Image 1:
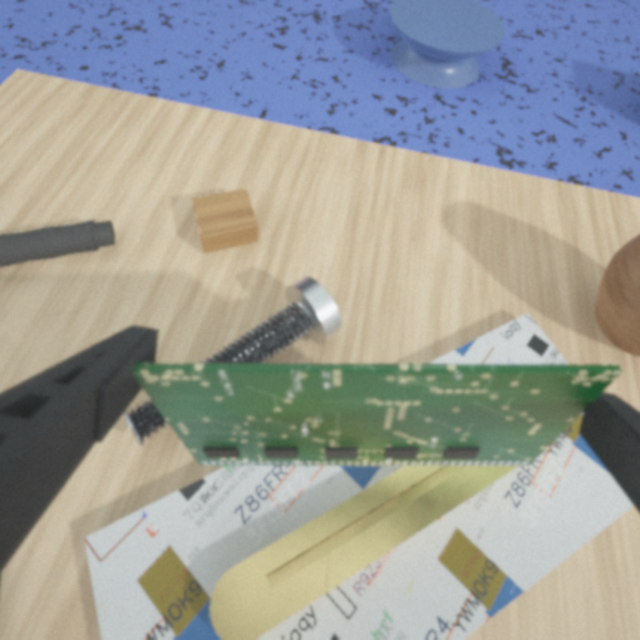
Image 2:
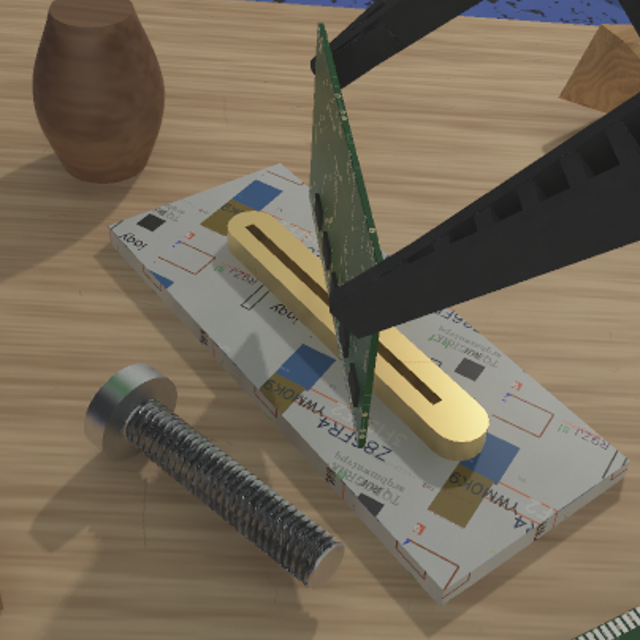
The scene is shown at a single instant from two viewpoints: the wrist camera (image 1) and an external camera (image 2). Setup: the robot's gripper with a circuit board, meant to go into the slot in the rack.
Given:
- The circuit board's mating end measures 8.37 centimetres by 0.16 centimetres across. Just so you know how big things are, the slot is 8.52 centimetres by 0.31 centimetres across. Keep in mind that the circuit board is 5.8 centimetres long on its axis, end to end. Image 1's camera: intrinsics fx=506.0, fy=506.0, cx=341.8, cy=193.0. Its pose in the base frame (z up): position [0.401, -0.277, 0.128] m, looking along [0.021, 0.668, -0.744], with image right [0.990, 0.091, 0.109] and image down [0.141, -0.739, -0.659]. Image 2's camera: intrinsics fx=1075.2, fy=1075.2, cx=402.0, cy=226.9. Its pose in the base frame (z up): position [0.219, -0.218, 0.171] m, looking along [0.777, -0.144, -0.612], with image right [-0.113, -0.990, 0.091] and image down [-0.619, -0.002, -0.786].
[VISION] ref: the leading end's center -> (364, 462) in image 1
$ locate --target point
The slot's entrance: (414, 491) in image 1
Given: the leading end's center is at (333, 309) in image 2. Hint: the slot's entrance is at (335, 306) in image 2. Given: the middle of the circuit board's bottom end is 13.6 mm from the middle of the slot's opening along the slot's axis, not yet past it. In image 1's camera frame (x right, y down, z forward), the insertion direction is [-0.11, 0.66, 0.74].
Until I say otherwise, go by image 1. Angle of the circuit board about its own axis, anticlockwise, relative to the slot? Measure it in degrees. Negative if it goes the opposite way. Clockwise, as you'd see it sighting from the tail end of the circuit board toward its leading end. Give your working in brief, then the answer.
Across its leading end, its midline runs from (207, 462) to (520, 462)
Matched to the slot, that would run from (213, 551) to (488, 389)
So it's rolled about 28° clockwise
Final answer: -28
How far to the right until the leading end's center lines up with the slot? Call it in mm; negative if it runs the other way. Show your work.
Leading end at (364, 462), slot at (414, 491)
Gap along the axis ≈ 13.6 mm
Pushed straight in, it lands at (357, 475)
Its miss has a component of 56.5 px to the left
Scale that way ≈ 3.61 px/mm
Offset = 56.5 / 3.61 = 15.7 mm
Final answer: 15.7
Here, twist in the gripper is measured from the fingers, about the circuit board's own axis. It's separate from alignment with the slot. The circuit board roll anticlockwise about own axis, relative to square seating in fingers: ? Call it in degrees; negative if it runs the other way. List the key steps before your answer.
Across its leading end, its midline runs from (207, 462) to (520, 462)
Square in the fingers, that would run from (211, 445) to (523, 479)
So it's rolled about 6° anticlockwise
Final answer: 6
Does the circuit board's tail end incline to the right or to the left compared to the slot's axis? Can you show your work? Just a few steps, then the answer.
Leading end at (364, 462)
50 mm back along its center line: (374, 385)
If it were straight, that would be at (403, 389)
The difference has a component of 28.4 px to the left
At about 5.44 px/mm, that's 28.4 / 5.44 = 5.2 mm
Its tail end leans asin(5.2 / 50) = 6° that way, so its leading end points to the right
Final answer: left
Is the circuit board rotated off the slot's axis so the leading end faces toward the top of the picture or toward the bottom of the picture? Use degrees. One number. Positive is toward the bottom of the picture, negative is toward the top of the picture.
1
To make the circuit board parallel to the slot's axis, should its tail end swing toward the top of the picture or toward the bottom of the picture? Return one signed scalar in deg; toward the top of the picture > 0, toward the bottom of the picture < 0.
-1
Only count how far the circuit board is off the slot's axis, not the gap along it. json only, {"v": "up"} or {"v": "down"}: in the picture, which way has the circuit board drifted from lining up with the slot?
{"v": "up"}
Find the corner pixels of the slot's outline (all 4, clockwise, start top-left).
(268, 573), (525, 416), (531, 426), (273, 587)
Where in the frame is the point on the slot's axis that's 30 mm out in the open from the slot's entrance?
(442, 462)
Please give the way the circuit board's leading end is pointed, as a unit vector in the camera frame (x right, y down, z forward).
[0.00, 0.67, 0.74]
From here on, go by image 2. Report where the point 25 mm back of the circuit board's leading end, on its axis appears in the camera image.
(339, 239)
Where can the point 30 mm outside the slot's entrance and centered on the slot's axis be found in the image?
(341, 219)
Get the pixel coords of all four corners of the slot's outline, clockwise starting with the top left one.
(245, 228), (254, 224), (441, 398), (431, 404)
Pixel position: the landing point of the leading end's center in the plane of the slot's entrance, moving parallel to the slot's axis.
(331, 348)
